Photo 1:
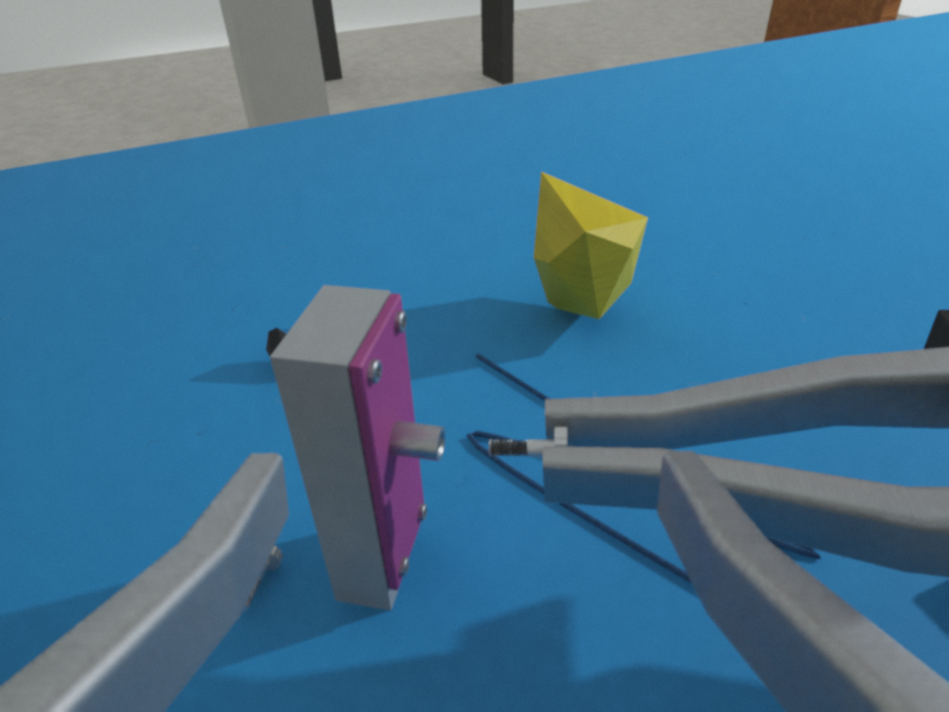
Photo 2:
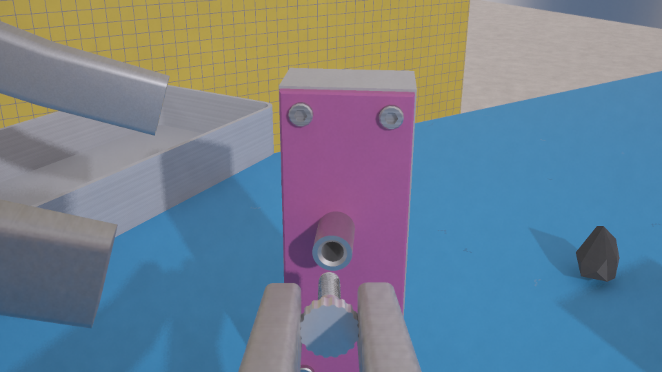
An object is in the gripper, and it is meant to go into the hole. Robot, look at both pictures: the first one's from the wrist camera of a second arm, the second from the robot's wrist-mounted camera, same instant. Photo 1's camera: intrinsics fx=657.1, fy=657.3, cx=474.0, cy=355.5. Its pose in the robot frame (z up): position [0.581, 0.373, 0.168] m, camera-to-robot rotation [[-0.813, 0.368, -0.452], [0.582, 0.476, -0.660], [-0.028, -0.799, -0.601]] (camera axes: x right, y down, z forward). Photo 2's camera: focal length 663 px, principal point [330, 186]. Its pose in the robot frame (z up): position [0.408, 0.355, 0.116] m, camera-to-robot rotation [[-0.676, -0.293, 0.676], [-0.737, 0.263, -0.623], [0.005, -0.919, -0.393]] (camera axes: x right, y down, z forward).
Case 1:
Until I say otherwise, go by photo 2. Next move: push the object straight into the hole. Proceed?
Not yet. Tilt the object's back end 4° left and 5° farther from the camera, pivoting on its tip. Then push it straight in.
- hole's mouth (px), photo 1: [441, 443]
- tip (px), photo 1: [489, 447]
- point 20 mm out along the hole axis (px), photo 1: [511, 452]
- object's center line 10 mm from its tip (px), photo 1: [525, 448]
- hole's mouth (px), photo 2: [332, 253]
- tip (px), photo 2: [329, 281]
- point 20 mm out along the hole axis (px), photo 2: [324, 297]
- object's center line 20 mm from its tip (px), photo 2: [329, 327]
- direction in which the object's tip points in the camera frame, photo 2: [0.00, -0.32, 0.95]
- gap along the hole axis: 13.9 mm
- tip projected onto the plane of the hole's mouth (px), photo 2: [333, 251]
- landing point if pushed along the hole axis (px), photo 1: [441, 441]
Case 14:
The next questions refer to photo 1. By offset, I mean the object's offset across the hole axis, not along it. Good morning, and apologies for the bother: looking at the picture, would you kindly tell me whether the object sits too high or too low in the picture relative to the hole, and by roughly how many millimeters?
Too high, by 0.6 mm
